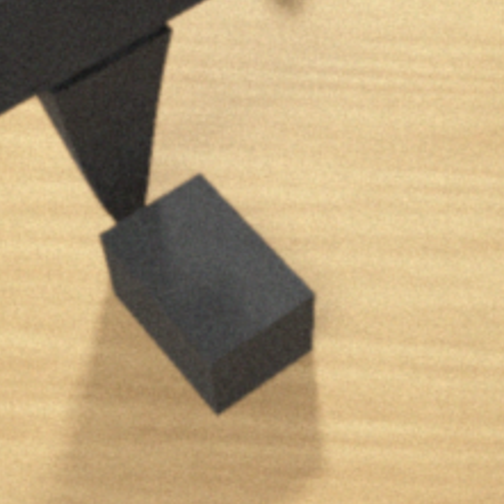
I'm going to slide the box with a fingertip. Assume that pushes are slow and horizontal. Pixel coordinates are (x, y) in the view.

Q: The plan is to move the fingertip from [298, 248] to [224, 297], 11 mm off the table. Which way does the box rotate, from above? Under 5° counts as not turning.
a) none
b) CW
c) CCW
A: a
